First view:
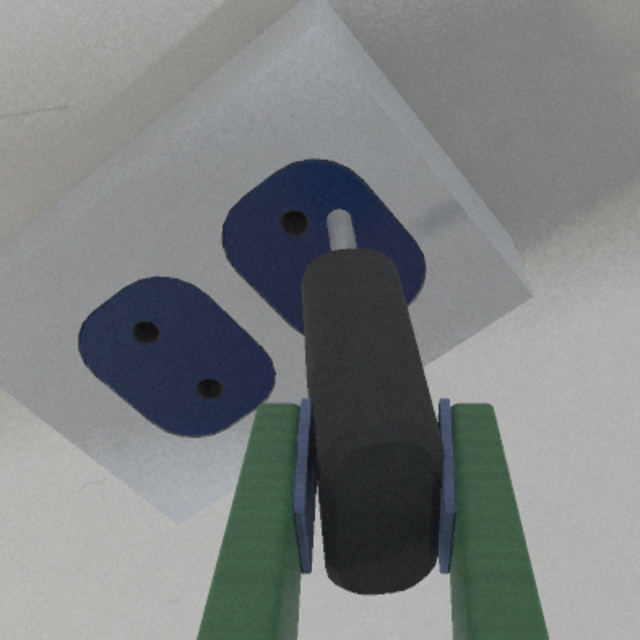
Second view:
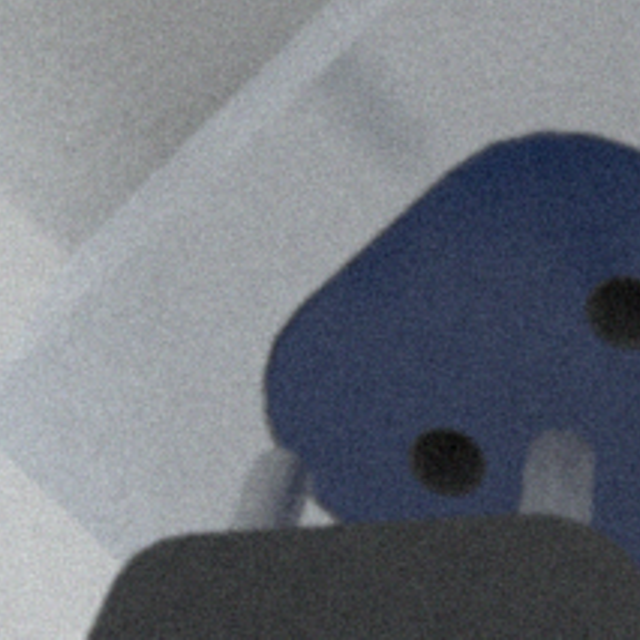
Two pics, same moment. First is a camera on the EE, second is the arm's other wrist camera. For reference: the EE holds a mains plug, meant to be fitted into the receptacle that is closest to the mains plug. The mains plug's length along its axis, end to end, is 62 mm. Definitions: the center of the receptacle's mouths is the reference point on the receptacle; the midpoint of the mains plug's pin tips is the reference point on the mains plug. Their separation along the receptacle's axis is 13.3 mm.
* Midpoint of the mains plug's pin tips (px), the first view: (339, 263)
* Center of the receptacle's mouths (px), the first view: (325, 256)
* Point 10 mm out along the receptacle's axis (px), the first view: (326, 282)
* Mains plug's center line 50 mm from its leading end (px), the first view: (373, 458)
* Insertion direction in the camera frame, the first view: [-0.06, -0.54, 0.84]
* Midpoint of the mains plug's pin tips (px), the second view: (419, 465)
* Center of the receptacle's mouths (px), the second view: (535, 389)
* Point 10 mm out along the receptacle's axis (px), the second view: (518, 469)
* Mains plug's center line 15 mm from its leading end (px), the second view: (390, 592)
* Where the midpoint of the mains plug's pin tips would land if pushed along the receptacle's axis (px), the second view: (449, 359)
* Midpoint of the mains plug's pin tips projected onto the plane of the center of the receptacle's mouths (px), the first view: (338, 230)
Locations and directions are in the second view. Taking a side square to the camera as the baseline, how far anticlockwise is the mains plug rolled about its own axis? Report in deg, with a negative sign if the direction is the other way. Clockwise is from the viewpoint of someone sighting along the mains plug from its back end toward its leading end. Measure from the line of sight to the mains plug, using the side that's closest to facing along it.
21
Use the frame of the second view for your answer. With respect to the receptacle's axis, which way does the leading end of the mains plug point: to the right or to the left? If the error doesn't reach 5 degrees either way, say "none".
none
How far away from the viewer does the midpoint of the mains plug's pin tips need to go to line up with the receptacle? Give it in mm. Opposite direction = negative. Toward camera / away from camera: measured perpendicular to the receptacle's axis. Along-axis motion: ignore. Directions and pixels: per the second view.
0.3
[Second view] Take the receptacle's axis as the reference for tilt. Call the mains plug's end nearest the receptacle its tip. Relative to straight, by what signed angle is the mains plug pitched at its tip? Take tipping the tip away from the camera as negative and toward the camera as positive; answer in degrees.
-5°
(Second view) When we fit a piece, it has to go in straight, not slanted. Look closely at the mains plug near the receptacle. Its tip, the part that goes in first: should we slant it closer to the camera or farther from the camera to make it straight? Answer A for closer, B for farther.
A
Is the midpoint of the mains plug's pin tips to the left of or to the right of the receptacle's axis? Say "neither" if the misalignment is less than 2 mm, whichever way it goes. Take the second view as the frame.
Left
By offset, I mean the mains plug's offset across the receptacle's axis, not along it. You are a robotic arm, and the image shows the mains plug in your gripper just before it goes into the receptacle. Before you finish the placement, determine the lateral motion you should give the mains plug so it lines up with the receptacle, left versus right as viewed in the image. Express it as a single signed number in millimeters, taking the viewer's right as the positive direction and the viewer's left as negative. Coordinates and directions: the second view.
+6.4 mm
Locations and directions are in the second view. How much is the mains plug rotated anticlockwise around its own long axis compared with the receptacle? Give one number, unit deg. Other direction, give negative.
-37
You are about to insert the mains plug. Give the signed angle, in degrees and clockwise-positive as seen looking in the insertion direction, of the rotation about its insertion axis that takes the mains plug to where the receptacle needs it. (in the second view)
-37°
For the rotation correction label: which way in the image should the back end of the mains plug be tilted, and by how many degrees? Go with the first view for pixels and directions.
Left, 4°
